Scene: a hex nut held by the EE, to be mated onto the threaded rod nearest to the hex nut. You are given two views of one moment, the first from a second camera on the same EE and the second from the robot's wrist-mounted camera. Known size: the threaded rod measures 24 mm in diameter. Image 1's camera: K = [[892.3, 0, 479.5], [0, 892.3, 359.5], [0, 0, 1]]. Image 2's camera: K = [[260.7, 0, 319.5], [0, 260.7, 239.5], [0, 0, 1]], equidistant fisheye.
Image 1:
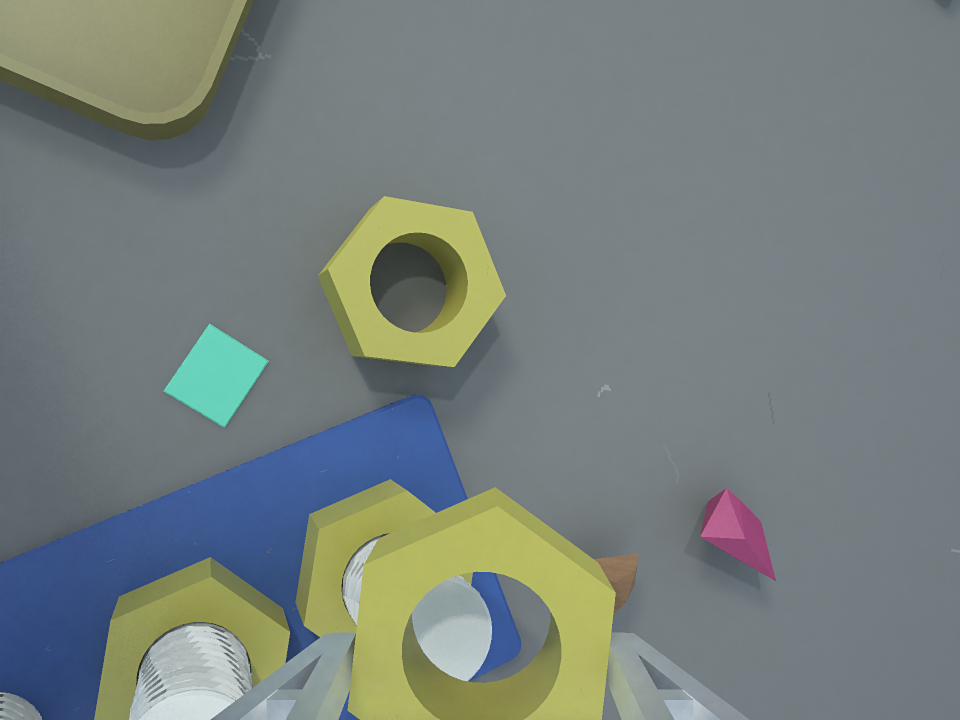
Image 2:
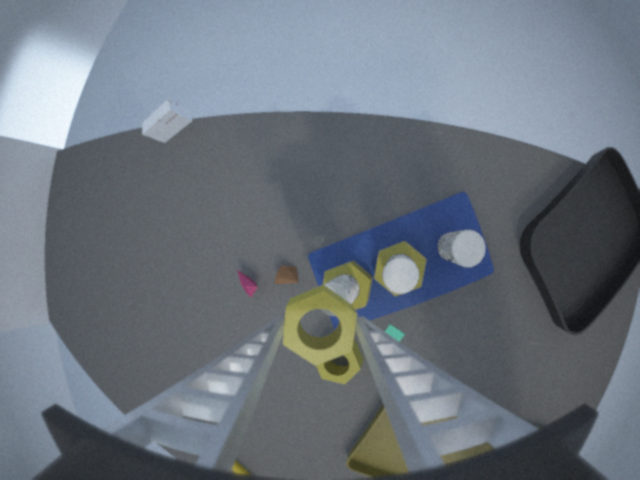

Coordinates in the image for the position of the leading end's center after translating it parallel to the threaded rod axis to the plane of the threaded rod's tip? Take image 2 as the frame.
(327, 311)
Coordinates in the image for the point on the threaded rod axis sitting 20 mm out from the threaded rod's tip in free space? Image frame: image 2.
(324, 306)
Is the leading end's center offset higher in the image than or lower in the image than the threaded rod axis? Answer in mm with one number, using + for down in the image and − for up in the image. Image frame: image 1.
-9.0
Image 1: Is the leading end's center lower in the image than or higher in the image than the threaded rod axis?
higher
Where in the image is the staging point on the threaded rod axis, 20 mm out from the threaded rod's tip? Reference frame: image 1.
(464, 672)
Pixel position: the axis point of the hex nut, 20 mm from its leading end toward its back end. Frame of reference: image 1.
(481, 650)
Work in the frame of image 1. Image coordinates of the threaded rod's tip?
(435, 636)
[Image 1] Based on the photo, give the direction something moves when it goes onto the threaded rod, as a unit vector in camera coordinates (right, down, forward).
[-0.29, -0.01, 0.96]
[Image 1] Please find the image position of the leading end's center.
(481, 613)
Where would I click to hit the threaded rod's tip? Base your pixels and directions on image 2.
(332, 299)
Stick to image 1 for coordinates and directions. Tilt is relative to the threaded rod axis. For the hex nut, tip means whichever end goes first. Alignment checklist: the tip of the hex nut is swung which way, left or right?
right
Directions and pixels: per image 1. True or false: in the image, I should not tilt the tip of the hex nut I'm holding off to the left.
False
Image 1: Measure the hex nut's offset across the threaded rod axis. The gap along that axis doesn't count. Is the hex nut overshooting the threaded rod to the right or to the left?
right
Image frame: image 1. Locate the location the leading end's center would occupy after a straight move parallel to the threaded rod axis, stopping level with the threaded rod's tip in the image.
(454, 588)
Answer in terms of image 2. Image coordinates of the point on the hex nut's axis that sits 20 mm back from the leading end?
(319, 329)
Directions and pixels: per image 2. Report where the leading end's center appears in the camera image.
(319, 319)
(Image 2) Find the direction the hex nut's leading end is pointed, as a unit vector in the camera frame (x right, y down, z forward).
[0.00, 0.00, 1.00]
